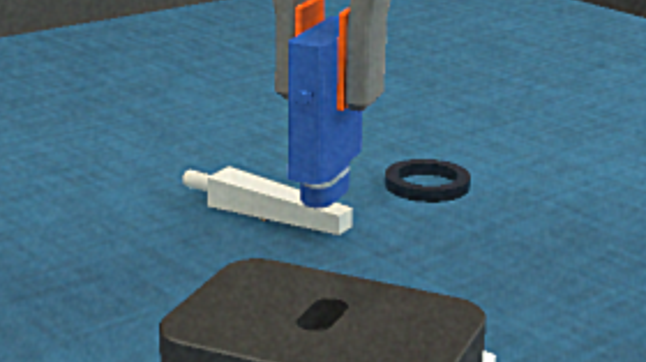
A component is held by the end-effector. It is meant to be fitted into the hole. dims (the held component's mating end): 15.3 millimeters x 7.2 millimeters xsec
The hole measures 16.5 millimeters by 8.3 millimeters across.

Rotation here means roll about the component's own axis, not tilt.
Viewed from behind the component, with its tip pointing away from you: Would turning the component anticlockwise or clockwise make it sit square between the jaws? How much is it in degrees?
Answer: 0.0°

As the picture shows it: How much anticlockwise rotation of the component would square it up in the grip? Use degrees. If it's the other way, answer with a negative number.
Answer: 0.0
